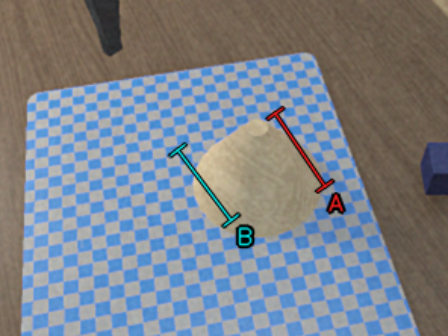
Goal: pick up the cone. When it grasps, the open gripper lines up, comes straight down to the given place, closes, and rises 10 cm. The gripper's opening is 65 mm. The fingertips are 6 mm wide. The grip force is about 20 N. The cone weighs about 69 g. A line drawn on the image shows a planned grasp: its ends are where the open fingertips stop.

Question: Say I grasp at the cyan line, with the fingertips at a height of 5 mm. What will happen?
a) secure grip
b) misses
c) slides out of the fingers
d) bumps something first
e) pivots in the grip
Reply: d
